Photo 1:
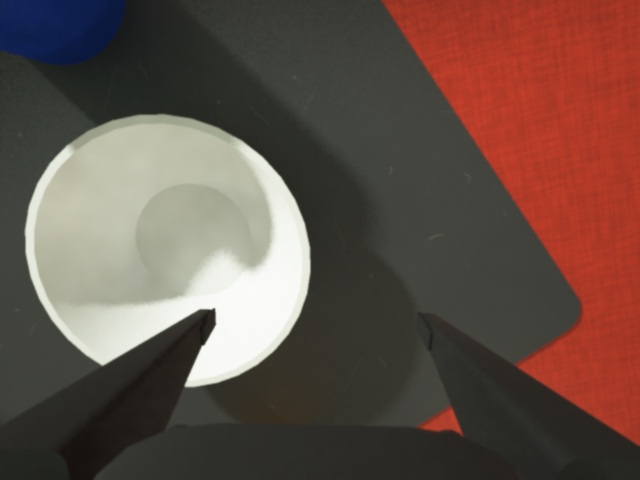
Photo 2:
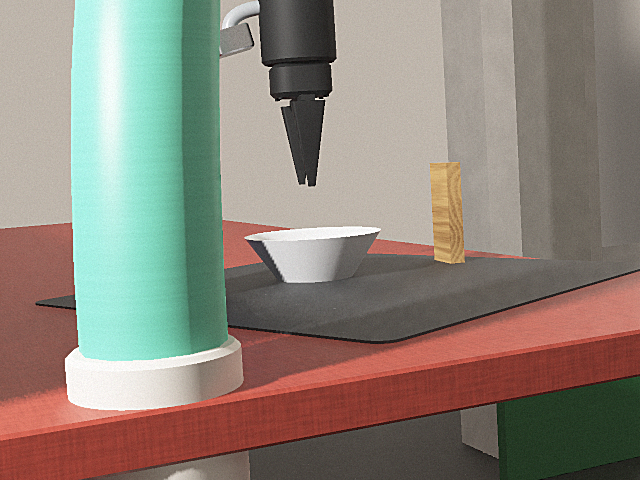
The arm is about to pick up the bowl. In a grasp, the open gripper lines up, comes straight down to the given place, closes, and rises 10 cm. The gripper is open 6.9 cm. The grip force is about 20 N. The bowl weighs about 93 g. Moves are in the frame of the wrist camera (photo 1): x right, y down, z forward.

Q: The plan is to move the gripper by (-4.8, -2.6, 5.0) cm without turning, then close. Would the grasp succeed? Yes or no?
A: No

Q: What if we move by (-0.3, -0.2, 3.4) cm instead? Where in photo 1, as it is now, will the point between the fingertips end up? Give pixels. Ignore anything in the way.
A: (309, 297)

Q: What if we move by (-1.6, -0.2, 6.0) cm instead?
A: (285, 291)

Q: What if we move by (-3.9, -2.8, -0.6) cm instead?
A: (197, 236)

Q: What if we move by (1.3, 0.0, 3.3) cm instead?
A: (347, 302)

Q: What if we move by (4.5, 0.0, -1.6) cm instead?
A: (463, 328)

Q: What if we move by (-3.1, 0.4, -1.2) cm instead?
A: (216, 337)

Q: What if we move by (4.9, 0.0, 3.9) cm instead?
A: (428, 301)

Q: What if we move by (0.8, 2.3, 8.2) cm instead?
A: (332, 330)
